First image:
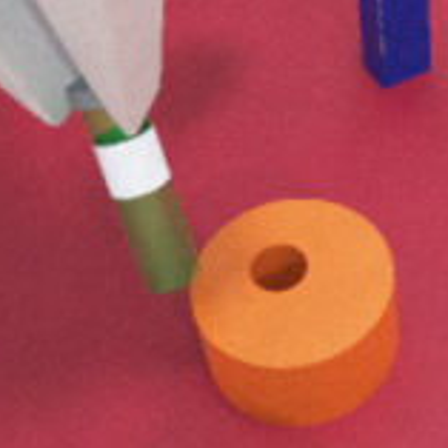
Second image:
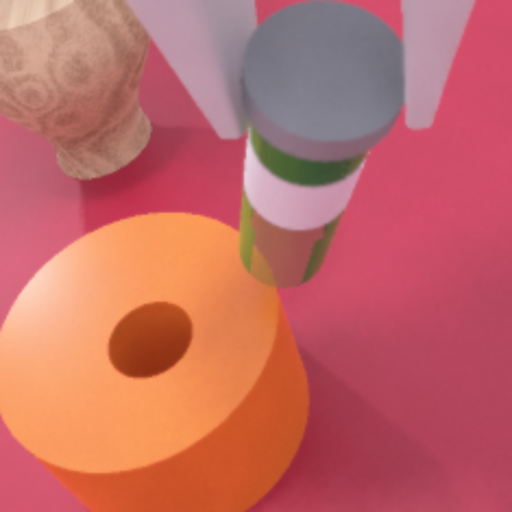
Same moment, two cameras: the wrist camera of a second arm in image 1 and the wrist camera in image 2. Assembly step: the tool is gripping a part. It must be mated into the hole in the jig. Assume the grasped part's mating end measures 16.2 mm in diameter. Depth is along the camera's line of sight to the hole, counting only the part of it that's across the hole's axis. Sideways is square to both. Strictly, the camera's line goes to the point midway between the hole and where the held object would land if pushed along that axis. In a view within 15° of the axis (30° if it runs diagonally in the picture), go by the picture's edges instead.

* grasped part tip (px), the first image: x=174, y=279
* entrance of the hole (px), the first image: x=278, y=267
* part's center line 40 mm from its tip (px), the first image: x=129, y=153
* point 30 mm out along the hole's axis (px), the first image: x=265, y=201
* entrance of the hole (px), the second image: x=149, y=339
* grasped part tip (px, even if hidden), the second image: x=282, y=247
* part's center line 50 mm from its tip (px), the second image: x=314, y=116
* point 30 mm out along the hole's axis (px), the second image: x=90, y=234
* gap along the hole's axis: 6 mm
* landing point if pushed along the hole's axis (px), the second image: x=288, y=268
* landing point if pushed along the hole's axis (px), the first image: x=178, y=292

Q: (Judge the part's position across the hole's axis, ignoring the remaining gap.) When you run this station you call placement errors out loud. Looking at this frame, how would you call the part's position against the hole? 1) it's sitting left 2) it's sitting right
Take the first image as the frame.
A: 1

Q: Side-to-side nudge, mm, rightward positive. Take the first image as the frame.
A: 29 mm

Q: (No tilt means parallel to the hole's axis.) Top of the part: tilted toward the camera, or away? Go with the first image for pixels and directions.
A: Away

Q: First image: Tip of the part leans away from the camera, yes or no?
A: No

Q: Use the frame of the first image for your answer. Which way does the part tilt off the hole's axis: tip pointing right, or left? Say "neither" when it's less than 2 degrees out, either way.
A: right

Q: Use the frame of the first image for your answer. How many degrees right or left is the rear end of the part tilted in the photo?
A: 4° left.

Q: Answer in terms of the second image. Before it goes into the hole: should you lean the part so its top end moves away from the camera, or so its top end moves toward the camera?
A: away

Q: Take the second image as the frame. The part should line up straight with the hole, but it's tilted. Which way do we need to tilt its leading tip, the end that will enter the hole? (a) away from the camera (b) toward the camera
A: b
